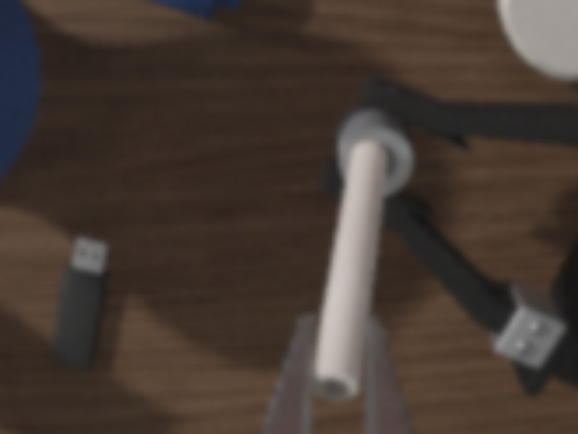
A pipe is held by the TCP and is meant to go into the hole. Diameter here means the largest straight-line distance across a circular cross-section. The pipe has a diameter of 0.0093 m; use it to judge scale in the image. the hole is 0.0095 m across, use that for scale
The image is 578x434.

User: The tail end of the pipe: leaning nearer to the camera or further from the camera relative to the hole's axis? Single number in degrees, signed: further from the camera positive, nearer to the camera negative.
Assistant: 20

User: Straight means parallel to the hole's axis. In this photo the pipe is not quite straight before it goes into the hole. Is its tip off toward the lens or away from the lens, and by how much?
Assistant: Toward the lens, 20°

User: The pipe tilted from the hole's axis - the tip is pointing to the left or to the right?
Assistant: Right

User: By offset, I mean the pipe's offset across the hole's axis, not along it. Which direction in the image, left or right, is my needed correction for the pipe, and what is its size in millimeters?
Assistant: Right, 2 mm

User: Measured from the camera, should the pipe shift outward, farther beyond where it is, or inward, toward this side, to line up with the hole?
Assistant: Outward

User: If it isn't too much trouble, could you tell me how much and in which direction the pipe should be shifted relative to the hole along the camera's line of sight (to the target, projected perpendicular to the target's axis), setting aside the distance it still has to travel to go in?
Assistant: 3 mm away from the camera
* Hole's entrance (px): (376, 162)
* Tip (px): (369, 155)
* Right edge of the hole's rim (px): (394, 160)
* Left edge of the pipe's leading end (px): (352, 156)
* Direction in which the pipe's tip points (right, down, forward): [0.16, -0.66, 0.73]
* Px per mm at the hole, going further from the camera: 3.6

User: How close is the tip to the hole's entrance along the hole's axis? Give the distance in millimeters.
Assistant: Hard to tell at this size: about 0 to 13 mm. A closer look would help.
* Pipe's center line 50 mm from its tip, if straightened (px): (377, 229)
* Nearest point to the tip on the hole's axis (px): (376, 164)
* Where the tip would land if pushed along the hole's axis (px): (369, 153)
